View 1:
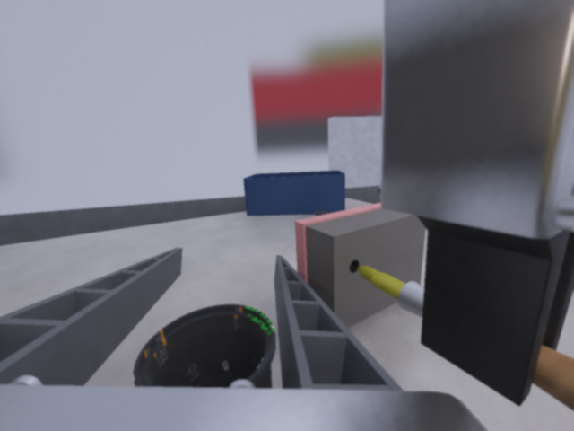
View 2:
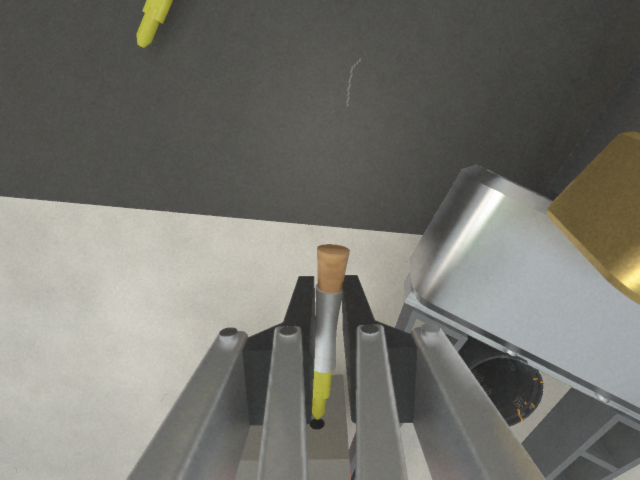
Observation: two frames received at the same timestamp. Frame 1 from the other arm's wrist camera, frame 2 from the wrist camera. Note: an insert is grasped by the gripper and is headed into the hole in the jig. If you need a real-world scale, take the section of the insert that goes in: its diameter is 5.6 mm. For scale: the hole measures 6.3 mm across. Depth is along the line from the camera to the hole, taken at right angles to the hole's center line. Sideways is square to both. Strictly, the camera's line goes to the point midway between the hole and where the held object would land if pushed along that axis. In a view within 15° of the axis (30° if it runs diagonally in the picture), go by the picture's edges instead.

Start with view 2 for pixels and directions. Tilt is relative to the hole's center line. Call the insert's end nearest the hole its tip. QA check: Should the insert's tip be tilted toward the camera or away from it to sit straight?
The tip should be tilted 2° toward the camera.

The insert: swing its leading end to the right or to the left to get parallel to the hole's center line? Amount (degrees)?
right, 6°

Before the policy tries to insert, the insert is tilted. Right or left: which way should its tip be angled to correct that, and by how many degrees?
Right, 6 degrees

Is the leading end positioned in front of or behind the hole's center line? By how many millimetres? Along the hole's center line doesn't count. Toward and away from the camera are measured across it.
in front, 0.2 mm
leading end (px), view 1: (359, 269)
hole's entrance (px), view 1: (354, 266)
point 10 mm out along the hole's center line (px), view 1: (371, 274)
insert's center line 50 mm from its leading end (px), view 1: (485, 335)
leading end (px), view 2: (317, 417)
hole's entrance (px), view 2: (317, 423)
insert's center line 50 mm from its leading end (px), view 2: (327, 308)
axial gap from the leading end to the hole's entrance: 3.5 mm
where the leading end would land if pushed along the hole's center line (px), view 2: (317, 424)
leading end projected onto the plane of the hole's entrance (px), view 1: (354, 266)
